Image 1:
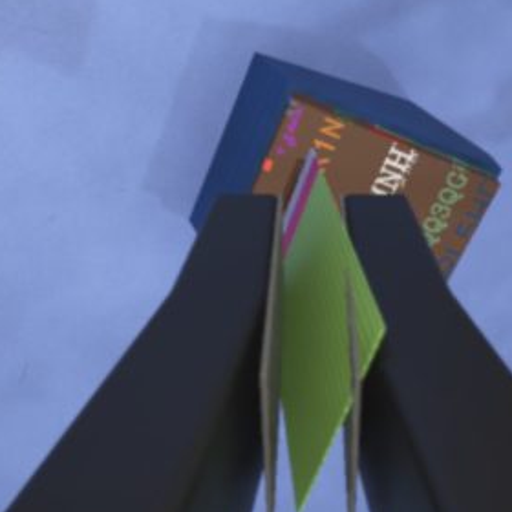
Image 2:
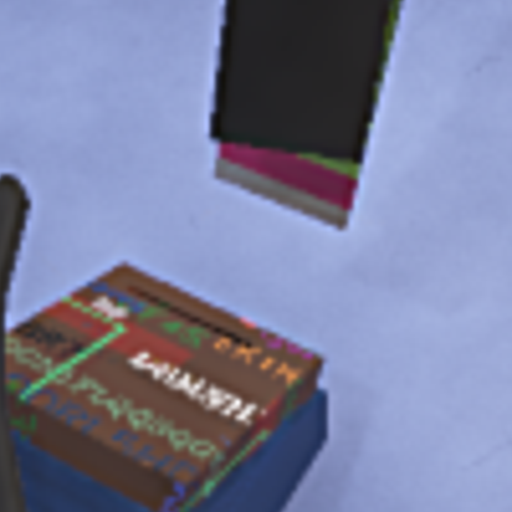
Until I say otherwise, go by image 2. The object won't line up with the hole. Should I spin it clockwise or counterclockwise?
Spin it 3° clockwise.
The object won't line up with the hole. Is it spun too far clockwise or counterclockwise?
It's spun 3° too far counterclockwise.
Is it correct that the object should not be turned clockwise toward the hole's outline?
No
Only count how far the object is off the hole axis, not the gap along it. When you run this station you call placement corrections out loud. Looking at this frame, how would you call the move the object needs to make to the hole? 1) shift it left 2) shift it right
1
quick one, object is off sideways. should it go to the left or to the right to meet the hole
to the left
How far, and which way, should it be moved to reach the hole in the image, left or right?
10.6 mm left
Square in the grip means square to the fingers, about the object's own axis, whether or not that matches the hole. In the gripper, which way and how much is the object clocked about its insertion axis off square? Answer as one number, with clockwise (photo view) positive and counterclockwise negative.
20°
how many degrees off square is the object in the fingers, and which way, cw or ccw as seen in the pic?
20° cw
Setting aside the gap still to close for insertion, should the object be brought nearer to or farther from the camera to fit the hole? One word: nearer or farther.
farther
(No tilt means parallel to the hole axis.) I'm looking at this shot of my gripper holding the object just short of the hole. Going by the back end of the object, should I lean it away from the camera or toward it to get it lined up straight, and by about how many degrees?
Away from the camera, 7°
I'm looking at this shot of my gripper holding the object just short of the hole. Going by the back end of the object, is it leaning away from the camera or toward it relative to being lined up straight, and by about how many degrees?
Toward the camera, 7°
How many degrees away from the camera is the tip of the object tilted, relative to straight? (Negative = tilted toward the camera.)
7°
